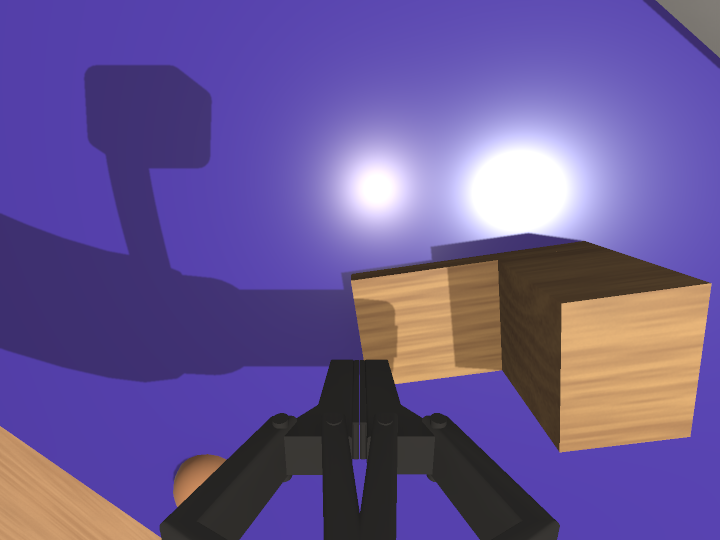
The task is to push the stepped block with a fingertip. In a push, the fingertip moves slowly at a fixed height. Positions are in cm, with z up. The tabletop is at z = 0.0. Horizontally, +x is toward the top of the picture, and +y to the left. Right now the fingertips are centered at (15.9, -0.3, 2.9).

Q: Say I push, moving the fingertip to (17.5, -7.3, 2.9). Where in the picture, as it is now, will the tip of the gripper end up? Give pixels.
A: (544, 336)

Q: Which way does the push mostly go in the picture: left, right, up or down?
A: right

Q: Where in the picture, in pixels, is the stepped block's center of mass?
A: (540, 329)

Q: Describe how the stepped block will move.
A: It slides along with almost no turn.

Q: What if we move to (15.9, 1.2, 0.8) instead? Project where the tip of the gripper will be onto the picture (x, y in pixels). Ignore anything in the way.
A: (325, 347)

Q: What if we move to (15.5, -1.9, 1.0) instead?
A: (395, 359)

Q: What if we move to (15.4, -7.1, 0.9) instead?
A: (510, 359)

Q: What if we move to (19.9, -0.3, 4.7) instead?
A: (359, 293)

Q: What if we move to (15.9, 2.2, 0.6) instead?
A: (301, 346)
